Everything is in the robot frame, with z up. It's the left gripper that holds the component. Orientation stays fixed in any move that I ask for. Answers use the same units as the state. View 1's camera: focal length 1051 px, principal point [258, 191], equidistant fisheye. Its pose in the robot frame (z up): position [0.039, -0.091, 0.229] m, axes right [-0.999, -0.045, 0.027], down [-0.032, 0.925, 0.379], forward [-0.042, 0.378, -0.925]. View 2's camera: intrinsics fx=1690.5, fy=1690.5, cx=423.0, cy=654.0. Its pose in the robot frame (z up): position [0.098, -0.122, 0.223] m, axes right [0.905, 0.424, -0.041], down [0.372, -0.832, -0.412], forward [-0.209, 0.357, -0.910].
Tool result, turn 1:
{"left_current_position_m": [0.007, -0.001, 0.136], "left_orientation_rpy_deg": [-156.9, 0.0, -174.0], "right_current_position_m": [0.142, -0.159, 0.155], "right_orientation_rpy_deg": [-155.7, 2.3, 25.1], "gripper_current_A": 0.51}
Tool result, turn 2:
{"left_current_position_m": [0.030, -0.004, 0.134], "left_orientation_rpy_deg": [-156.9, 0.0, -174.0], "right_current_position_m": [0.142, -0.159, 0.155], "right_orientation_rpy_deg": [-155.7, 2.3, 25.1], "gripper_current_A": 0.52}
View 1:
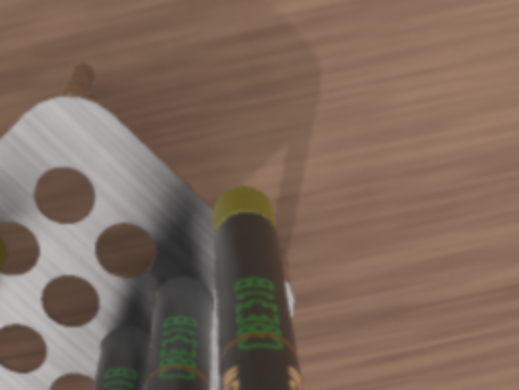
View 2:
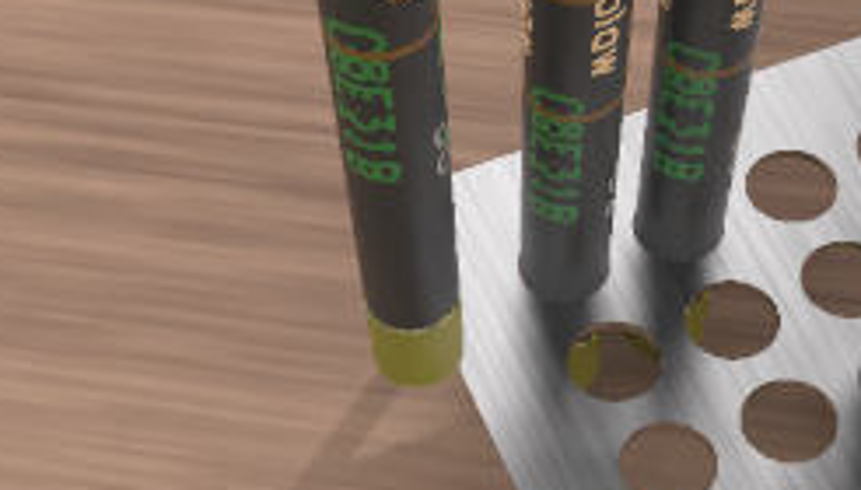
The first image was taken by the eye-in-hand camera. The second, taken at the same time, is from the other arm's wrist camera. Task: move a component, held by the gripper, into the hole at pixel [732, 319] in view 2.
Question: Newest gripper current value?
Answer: 0.52 A
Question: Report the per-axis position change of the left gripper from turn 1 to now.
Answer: [0.023, -0.003, -0.002]
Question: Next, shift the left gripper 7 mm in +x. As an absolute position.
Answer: [0.037, -0.004, 0.134]
